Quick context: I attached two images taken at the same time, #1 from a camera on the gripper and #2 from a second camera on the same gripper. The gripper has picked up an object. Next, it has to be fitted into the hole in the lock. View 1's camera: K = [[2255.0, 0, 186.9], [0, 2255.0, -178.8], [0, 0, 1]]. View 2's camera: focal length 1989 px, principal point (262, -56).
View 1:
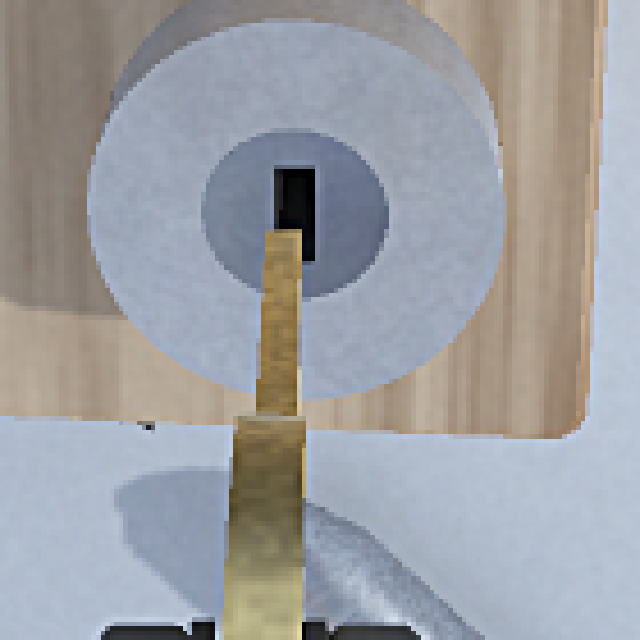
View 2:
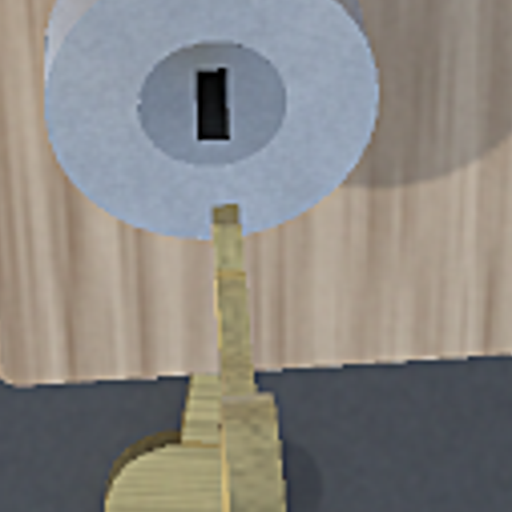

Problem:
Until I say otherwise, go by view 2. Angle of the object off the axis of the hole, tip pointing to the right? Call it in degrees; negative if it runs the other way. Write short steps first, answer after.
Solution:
Tip at (225, 215)
30 mm back along its center line: (244, 474)
If it were straight, that would be at (257, 479)
The difference has a component of 12.0 px to the left
At about 14.99 px/mm, that's 12.0 / 14.99 = 0.8 mm
Its rear end leans asin(0.8 / 30) = 2° that way, so its tip points to the right
Final answer: +2
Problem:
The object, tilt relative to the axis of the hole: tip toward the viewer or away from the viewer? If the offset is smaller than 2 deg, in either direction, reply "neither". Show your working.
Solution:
Tip at (225, 215)
30 mm back along its center line: (244, 474)
If it were straight, that would be at (257, 479)
The difference has a component of 6.6 px toward the viewer
At about 11.12 px/mm, that's 6.6 / 11.12 = 0.6 mm
Its rear end leans asin(0.6 / 30) = 1° that way, so its tip points away from the viewer
Final answer: neither
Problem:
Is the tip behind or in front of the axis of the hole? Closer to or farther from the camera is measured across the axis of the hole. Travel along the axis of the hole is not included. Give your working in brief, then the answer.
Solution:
View 2: tip at (225, 215), hole at (212, 104)
View 1: tip at (284, 255), hole at (294, 214)
Let g be the gap along the axis, d the offset away from view 2's camera, and s the offset to the right in view 2
s ≈ -0.1 mm
In view 2 it looks 8.9 mm out along the axis: 0.55 g + 0.84 d = 8.9
In view 1 it looks 2.5 mm out along the axis: 0.45 g - 0.88 d + 0.14 s = 2.5
Solving: g = 11.5 mm, d = 3.0 mm
Final answer: behind
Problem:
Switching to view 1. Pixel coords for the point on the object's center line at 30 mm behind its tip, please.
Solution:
(272, 549)
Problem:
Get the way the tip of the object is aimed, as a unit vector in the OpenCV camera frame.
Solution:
[0.06, -0.30, 0.95]
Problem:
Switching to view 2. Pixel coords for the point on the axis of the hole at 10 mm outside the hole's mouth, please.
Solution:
(220, 172)
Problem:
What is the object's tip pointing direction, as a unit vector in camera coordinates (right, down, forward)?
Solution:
[-0.06, -0.46, 0.89]
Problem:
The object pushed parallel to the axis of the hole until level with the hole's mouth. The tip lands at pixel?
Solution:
(215, 134)
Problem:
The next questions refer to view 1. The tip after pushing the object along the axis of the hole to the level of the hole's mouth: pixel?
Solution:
(292, 173)
